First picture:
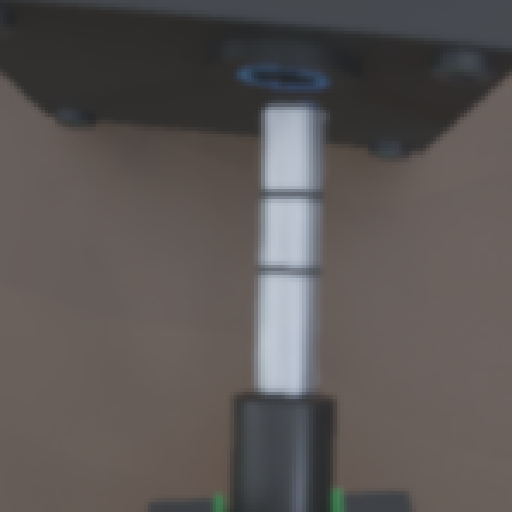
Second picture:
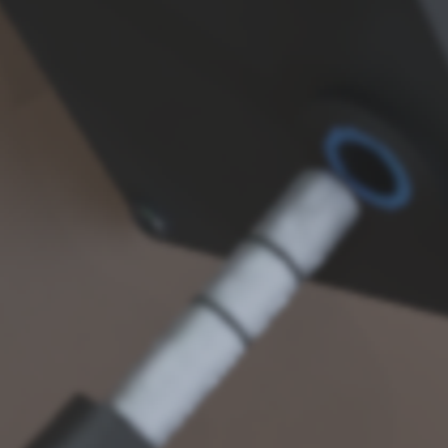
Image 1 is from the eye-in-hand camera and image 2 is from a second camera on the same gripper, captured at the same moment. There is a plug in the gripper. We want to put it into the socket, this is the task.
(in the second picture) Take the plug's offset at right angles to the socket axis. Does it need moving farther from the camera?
No.

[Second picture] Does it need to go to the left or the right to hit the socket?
right

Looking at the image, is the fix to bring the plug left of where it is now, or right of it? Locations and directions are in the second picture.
The fix is to bring it right.

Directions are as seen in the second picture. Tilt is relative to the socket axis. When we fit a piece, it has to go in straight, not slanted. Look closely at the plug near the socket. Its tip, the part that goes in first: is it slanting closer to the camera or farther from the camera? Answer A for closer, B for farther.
A
